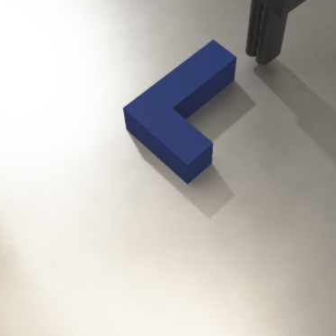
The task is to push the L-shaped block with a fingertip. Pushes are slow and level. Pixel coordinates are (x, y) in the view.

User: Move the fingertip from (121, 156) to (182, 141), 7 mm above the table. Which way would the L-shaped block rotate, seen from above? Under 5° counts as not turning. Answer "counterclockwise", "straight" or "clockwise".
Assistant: counterclockwise
